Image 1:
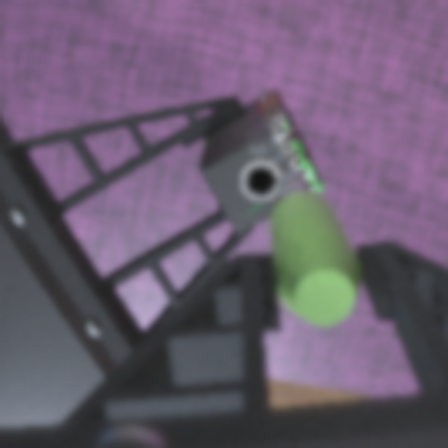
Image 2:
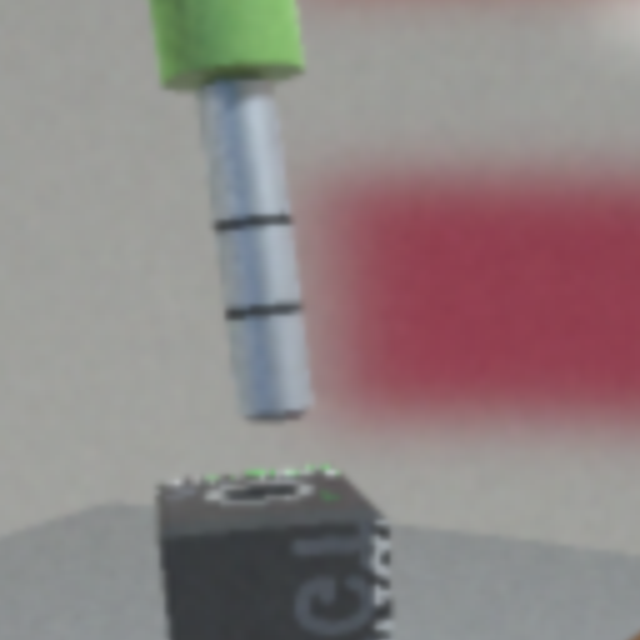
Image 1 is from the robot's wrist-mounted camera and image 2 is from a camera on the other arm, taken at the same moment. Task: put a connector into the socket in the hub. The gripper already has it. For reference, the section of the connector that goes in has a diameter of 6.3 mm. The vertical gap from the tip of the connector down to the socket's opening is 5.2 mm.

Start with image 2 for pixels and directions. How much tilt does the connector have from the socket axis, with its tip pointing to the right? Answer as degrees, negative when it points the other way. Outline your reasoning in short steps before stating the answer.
Tip at (276, 419)
30 mm back along its center line: (232, 77)
If it were straight, that would be at (246, 75)
The difference has a component of 14.2 px to the left
At about 12.47 px/mm, that's 14.2 / 12.47 = 1.1 mm
Its rear end leans asin(1.1 / 30) = 2° that way, so its tip points to the right
Answer: +2
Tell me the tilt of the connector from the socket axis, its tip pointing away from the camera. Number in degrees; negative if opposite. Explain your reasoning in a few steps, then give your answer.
If it were straight, the connector would be seen about 83° from end-on
It's seen about 84° from end-on
Its rear end leans 84 - 83 = 1° further from the camera, so its tip points nearer to the camera
Answer: -1
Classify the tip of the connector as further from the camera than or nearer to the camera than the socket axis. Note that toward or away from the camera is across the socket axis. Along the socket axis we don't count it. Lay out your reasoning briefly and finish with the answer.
Image 2: tip at (276, 419), socket at (259, 492)
Image 1: tip at (292, 184), socket at (260, 181)
Let g be the gap along the axis, d the offset away from image 2's camera, and s the offset to the right in image 2
s ≈ 1.8 mm
In image 2 it looks 6.2 mm out along the axis: 0.98 g + 0.18 d = 6.2
In image 1 it looks 6.2 mm across the axis (right is positive): 0.96 d + 0.28 s = 6.2
Solving: g = 5.2 mm, d = 5.9 mm
Answer: Further
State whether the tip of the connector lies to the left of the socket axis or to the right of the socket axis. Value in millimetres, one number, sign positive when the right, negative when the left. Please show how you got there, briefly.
Tip at (276, 419), socket at (259, 492)
Gap along the axis ≈ 5.2 mm
Pushed straight in, it lands at (280, 478)
Its miss has a component of 22.1 px to the right
Scale that way ≈ 12.07 px/mm
Offset = 22.1 / 12.07 = 1.8 mm
Answer: +1.8
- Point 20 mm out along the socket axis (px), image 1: (264, 209)
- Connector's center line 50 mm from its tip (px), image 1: (315, 265)
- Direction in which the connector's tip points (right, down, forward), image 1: [-0.04, -0.38, 0.92]
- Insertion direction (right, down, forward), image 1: [-0.05, -0.41, 0.91]
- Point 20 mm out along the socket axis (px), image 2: (239, 248)
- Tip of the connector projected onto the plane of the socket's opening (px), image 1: (290, 178)
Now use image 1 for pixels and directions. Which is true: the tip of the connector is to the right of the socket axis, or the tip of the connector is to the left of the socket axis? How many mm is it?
Right, 6.2 mm
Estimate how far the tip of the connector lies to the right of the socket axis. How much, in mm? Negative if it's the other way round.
+6.2
